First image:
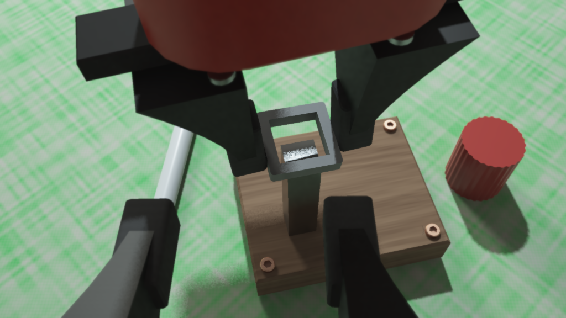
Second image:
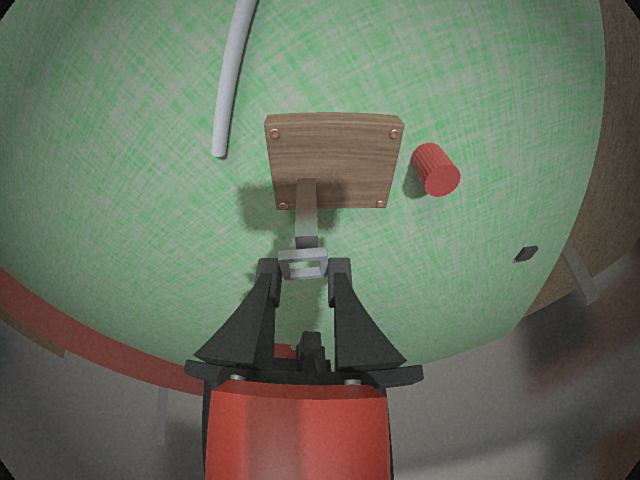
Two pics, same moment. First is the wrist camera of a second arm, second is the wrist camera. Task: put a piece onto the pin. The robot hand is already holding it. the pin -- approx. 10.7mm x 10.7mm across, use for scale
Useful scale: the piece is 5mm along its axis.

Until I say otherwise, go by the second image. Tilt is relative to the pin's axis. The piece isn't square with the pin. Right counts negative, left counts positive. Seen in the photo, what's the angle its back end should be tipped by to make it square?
3.4°
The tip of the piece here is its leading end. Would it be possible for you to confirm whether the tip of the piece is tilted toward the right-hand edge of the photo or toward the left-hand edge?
It is tilted toward the left-hand edge.
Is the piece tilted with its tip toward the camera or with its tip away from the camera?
It's tilted 6.4° with its tip toward the camera.
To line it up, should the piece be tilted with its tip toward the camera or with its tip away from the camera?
Tilt it 6.4° with its tip away from the camera.
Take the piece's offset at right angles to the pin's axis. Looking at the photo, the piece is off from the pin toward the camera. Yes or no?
No
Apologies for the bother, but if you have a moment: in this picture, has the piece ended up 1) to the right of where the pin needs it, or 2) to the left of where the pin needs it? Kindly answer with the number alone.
2
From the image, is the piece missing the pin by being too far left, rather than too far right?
Yes
